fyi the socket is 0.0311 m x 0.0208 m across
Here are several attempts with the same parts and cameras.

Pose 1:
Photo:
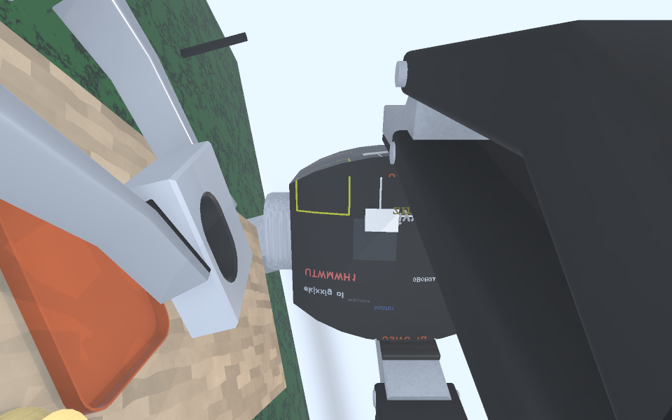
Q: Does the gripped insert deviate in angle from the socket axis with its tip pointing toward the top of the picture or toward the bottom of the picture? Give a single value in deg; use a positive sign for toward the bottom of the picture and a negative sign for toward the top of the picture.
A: -13

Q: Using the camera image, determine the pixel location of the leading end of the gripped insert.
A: [269, 230]

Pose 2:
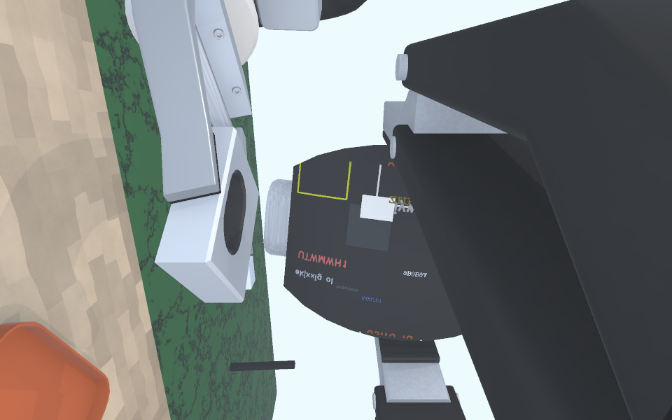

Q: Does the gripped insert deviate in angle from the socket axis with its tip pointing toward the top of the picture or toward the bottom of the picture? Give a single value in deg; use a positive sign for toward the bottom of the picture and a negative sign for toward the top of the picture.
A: -7

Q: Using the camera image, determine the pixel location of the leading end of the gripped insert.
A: [271, 216]

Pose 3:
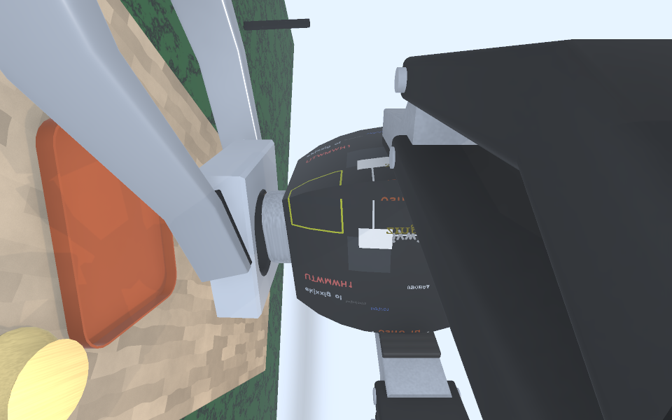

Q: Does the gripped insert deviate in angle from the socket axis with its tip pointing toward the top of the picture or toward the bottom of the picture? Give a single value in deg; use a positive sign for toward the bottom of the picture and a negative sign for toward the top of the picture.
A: +2

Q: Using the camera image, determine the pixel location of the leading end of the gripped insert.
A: [270, 227]

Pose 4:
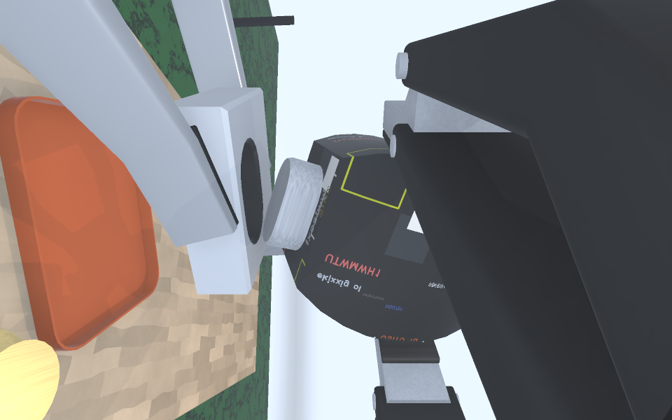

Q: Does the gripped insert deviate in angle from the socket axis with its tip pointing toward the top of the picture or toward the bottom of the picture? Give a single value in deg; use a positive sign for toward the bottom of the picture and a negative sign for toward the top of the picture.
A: -14

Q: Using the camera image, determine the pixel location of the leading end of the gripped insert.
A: [275, 200]

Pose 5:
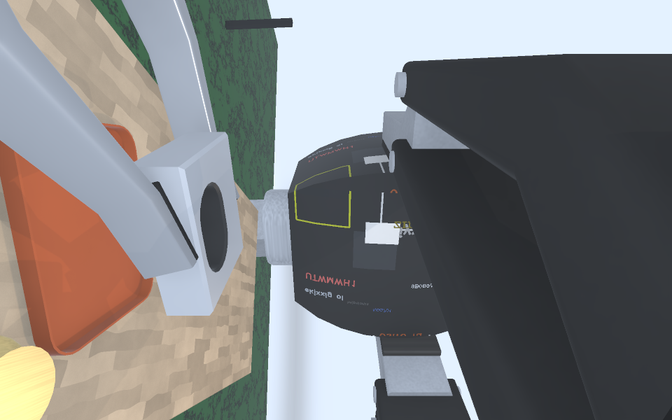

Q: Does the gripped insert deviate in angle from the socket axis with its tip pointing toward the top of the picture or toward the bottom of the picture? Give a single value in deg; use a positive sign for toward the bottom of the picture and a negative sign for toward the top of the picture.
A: 0

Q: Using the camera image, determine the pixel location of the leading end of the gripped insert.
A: [268, 227]

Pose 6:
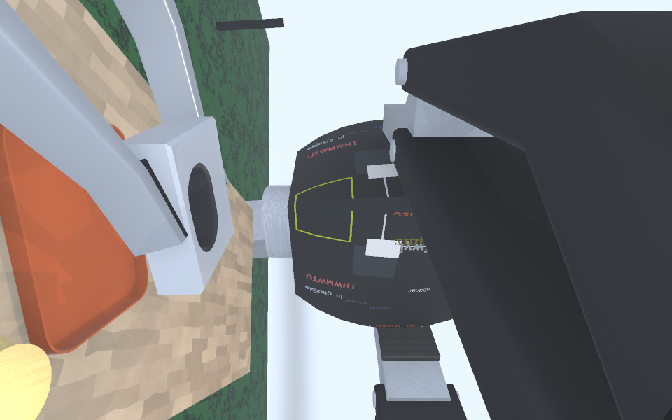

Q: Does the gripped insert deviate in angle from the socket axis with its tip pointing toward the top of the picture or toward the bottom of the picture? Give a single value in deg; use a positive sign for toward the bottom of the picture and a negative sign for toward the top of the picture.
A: -2

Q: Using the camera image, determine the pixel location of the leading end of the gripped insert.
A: [268, 222]

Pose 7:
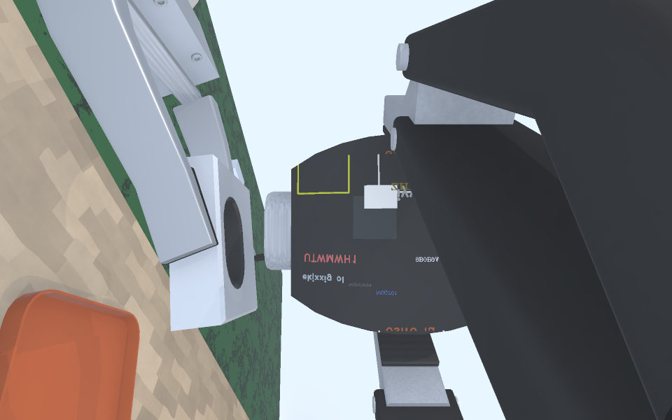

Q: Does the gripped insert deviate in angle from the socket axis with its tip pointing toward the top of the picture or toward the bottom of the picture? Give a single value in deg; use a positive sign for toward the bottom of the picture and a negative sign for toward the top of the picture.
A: -7

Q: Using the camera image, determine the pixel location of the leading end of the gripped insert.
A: [269, 230]

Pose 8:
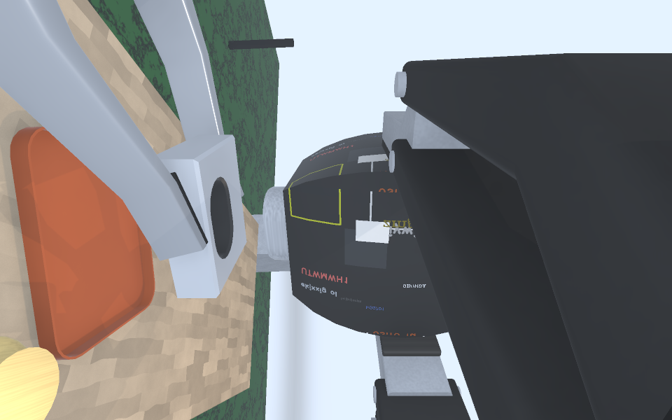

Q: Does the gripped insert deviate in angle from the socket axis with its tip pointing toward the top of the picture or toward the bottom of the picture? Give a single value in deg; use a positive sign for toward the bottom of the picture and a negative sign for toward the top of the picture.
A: -2

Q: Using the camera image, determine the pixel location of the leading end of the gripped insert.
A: [271, 223]
